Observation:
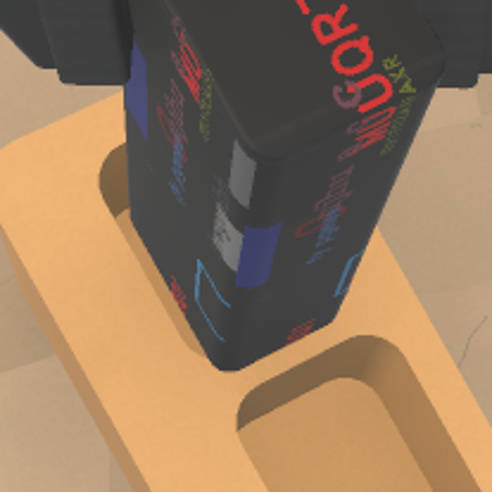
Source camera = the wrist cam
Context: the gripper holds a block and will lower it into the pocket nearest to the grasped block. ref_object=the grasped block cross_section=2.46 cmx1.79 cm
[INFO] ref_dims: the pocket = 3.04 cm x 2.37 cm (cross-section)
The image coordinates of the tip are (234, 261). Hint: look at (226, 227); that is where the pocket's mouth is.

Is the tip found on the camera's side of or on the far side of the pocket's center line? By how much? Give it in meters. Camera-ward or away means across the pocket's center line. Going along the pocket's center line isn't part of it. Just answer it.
0.0046 m to the camera's side

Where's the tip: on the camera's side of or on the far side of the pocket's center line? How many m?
0.0046 m to the camera's side
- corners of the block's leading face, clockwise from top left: (121, 205), (249, 145), (345, 316), (220, 380)
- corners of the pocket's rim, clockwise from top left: (82, 162), (249, 83), (368, 291), (203, 376)
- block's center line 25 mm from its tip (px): (249, 173)
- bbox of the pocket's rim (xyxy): [82, 83, 368, 376]
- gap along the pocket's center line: 0.0011 m
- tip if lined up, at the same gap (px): (227, 224)
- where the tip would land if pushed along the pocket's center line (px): (234, 265)
